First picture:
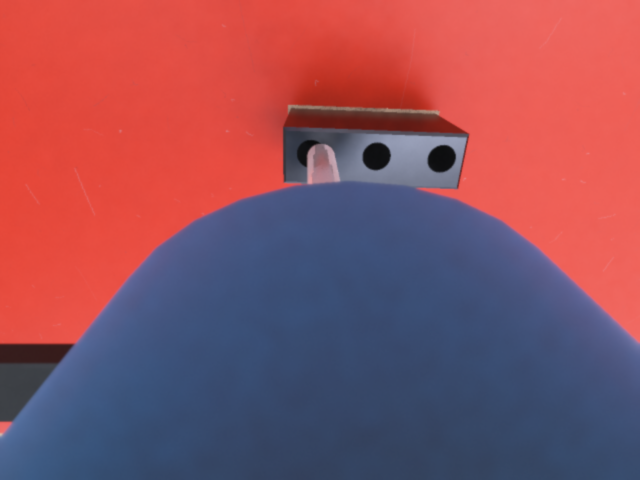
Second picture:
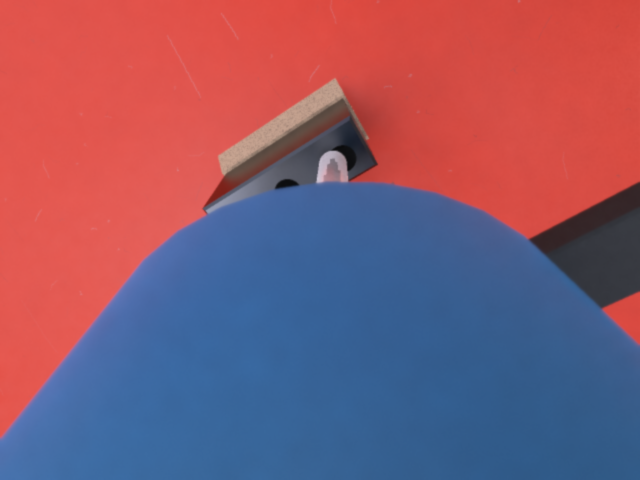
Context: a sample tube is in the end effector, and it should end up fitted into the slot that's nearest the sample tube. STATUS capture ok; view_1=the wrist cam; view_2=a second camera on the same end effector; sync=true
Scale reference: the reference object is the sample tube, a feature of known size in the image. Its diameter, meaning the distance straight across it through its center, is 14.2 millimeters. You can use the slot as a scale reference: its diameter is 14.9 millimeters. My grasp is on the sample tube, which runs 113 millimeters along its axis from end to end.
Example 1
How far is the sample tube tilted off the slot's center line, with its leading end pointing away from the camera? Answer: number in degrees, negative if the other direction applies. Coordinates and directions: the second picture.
1
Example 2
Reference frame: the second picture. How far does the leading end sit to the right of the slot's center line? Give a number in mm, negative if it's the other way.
-5.2
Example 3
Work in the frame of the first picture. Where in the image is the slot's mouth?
(311, 154)
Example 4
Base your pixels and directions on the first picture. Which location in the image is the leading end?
(321, 156)
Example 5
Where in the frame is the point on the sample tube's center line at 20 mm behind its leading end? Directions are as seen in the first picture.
(322, 169)
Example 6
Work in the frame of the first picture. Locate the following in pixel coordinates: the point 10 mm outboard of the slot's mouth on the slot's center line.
(310, 159)
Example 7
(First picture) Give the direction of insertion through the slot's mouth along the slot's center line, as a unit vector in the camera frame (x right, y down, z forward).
[0.00, -0.44, 0.90]
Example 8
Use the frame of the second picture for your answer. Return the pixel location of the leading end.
(332, 163)
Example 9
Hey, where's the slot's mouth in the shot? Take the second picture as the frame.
(342, 159)
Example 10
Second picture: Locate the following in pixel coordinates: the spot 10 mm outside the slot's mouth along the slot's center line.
(343, 164)
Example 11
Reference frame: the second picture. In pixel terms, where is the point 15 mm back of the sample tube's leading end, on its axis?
(332, 172)
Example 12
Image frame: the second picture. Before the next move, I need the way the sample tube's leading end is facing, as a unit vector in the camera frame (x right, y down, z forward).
[0.04, -0.44, 0.90]
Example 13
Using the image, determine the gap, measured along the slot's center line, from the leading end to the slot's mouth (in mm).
1.4 mm
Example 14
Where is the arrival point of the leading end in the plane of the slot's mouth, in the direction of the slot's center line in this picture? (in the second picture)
(332, 163)
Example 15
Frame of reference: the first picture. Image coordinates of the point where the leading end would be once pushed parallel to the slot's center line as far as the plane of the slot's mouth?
(321, 156)
